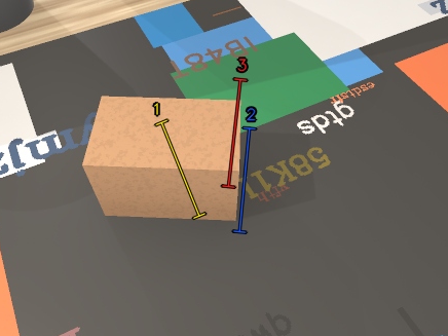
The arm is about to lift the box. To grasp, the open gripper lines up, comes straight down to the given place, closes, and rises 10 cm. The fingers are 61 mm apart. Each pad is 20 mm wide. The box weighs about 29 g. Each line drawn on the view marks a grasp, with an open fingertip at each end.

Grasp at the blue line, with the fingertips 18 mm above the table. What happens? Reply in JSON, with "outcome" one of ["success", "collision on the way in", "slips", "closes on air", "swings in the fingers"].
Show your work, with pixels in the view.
Open fingertips: [239, 231] and [249, 128]
Way in: clear.
The fingers overlap it by 25 mm from their tips.
Width at the pads: 40 mm
Once gripped, the pads press on it head-on.
Weight: about 29 g
Center of mass: [170, 160], 32 mm horizontally from the middle of where it's gripped
The pads can hold that.
Answer: {"outcome": "success"}
